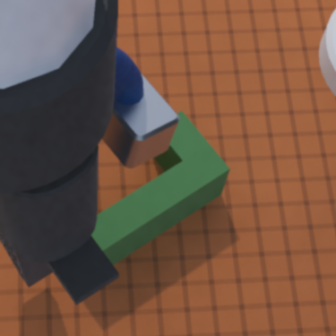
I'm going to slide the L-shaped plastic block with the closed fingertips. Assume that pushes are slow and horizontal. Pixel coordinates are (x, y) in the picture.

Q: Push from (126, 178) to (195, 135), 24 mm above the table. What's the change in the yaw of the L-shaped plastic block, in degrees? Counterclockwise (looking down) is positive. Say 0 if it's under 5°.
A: -11
